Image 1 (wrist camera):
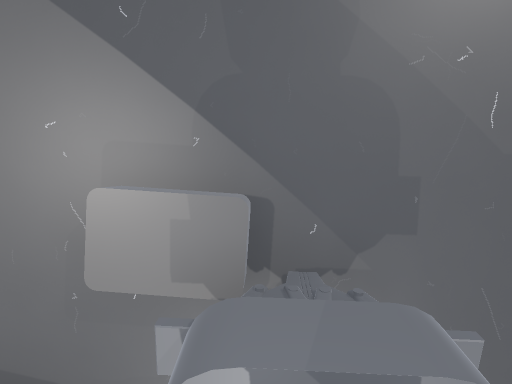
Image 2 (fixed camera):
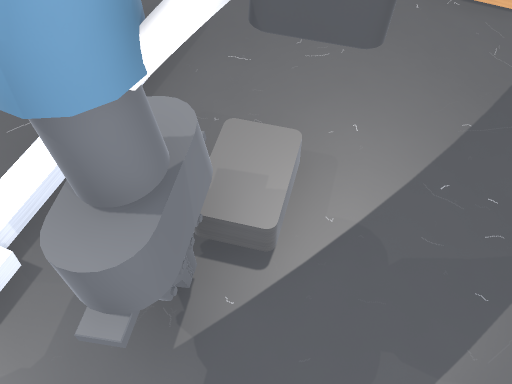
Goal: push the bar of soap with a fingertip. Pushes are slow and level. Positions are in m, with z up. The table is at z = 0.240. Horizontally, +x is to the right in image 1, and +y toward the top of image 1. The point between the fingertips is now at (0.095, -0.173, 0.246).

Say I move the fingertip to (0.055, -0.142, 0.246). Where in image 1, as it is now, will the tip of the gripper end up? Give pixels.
(224, 232)

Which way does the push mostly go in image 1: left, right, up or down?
left

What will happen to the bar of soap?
It slides, and turns counterclockwise by about 5° (seen from above).
